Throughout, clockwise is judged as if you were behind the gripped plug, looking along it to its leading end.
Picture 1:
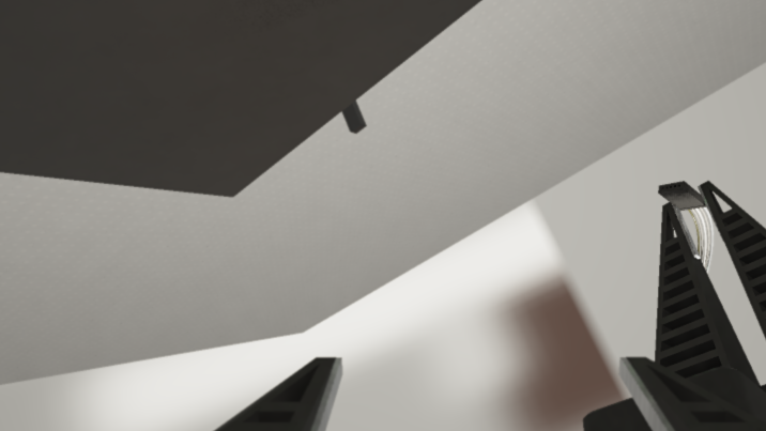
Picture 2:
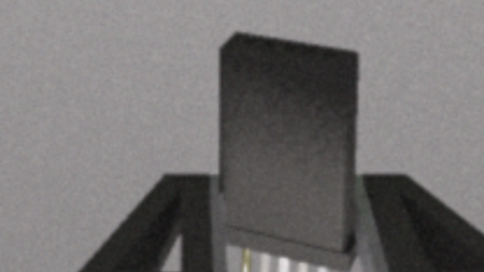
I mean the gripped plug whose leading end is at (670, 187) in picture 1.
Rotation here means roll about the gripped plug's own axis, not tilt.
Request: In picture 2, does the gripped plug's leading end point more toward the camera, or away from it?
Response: toward
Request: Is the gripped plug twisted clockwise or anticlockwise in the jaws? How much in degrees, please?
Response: 23° anticlockwise
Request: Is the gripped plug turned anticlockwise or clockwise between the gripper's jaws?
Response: anticlockwise
